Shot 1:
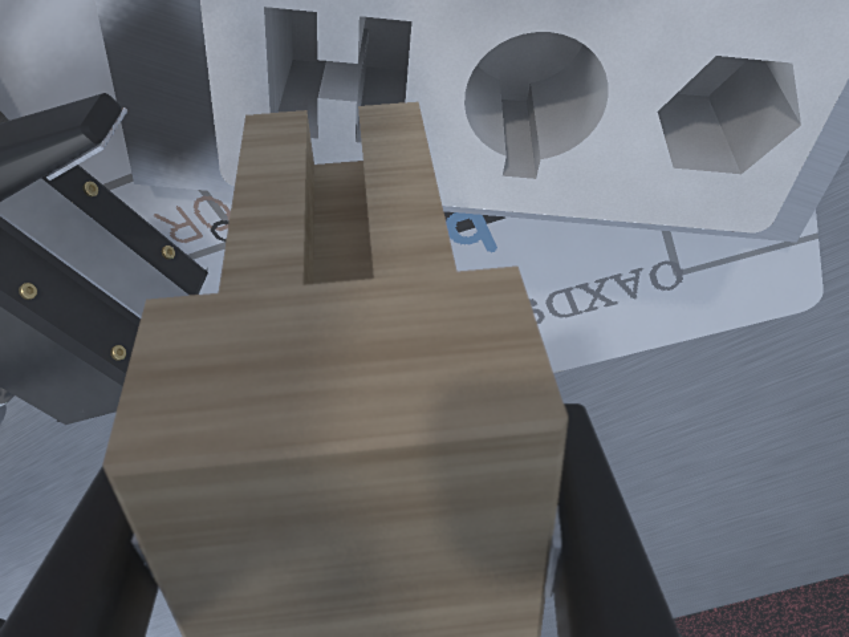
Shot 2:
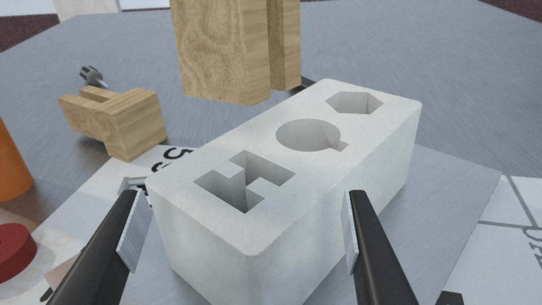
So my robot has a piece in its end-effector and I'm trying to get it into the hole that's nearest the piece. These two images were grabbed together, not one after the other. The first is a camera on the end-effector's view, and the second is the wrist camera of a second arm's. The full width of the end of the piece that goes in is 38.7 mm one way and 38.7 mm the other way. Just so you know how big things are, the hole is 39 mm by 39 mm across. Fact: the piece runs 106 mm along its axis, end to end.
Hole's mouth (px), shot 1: (337, 81)
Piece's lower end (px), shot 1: (341, 183)
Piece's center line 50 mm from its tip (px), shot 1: (347, 317)
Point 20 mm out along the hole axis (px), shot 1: (329, 119)
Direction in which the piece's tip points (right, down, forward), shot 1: [-0.10, -0.64, 0.76]
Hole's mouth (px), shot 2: (244, 177)
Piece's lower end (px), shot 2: (243, 90)
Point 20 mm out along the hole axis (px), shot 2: (241, 145)
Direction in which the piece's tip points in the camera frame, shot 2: [0.05, 0.91, 0.41]
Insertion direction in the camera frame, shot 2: [0.05, 0.83, 0.55]
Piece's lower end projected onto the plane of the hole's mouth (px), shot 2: (251, 172)
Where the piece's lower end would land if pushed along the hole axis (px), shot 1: (358, 82)

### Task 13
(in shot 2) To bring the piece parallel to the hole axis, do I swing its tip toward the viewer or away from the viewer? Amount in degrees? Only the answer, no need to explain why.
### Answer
Away, 9 degrees

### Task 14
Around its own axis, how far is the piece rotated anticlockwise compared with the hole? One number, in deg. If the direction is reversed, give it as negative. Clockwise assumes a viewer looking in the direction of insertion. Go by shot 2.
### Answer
7

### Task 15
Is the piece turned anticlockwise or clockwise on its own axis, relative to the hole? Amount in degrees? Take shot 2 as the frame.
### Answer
Anticlockwise, 7 degrees

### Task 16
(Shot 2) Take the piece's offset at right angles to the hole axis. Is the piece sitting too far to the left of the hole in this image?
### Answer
No

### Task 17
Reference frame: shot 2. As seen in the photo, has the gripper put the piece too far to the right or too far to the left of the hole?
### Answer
It has put it too far to the right.

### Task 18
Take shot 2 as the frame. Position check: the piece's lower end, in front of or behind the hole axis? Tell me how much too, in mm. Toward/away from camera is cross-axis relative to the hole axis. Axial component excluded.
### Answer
Behind, 4 mm

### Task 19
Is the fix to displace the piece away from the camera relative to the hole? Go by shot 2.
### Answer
No
